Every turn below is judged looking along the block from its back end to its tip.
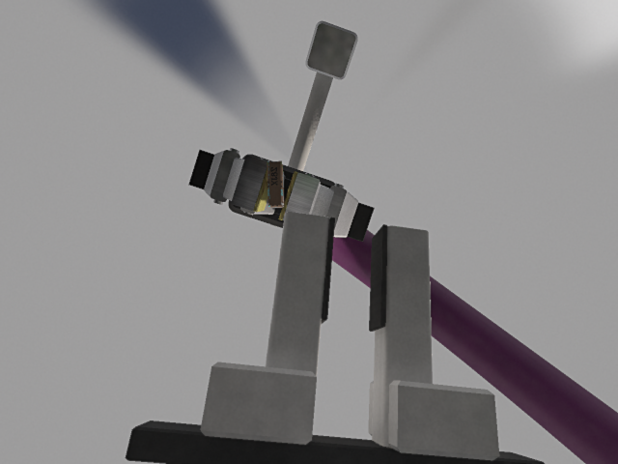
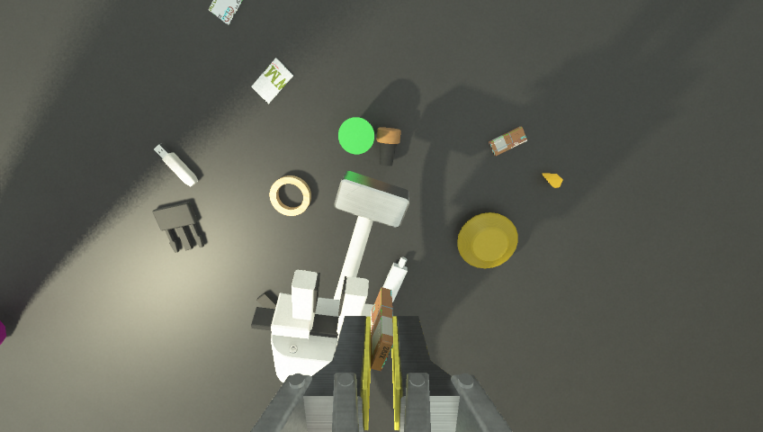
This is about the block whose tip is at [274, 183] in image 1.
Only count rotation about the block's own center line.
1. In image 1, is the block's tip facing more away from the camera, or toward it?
toward
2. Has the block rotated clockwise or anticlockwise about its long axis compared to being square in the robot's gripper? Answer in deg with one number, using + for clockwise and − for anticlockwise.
19
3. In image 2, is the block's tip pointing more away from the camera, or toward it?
away
